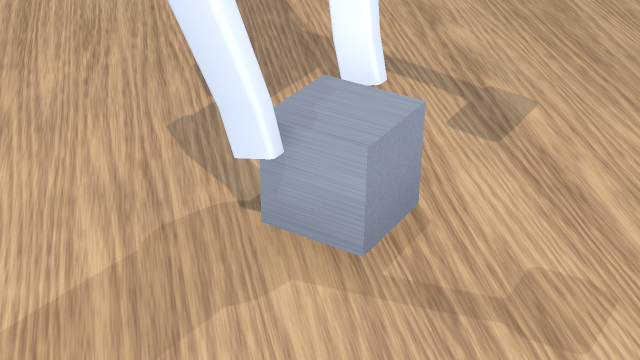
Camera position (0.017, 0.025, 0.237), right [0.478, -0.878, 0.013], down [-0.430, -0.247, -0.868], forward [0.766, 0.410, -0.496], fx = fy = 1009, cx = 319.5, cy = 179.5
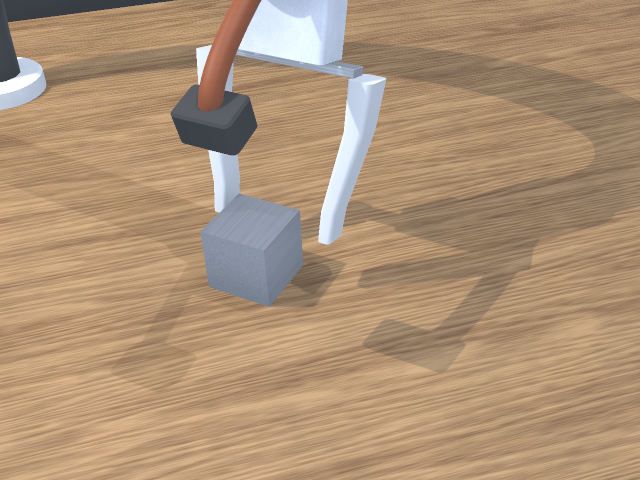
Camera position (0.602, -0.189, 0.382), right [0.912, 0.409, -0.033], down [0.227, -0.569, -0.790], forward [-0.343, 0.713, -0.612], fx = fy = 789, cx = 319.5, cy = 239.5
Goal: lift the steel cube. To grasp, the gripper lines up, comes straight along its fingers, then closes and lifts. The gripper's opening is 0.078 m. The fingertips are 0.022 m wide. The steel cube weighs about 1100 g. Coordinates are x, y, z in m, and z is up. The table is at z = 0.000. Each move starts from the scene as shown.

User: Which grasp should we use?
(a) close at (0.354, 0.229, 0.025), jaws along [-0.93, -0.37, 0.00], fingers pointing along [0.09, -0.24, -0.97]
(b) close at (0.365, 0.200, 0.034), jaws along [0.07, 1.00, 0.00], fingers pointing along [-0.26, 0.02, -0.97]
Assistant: (b)

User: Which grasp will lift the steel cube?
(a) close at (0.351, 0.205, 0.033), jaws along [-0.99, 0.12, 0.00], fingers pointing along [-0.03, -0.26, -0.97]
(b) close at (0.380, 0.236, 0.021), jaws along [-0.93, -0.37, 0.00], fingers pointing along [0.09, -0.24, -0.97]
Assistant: (a)

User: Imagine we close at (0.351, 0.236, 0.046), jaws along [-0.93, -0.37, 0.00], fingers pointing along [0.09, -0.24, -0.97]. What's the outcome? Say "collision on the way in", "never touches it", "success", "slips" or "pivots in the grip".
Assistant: slips

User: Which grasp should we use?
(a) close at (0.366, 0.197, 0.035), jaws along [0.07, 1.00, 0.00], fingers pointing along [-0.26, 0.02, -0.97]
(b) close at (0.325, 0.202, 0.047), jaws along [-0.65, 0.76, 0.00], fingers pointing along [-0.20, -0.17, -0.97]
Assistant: (a)

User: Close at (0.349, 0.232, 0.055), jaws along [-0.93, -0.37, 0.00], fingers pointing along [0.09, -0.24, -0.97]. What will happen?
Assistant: The fingers miss it, and close on air.

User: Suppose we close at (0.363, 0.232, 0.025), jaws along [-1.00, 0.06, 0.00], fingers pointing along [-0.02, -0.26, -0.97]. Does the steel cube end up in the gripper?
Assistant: No.

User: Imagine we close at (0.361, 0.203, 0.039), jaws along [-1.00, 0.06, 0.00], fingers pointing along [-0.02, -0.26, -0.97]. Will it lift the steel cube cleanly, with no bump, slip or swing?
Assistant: Yes.

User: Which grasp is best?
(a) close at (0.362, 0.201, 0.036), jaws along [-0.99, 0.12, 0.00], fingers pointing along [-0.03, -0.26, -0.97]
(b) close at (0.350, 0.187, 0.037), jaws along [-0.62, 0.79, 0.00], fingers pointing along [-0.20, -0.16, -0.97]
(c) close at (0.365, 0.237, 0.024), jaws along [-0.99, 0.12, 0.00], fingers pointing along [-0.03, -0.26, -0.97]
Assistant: (a)
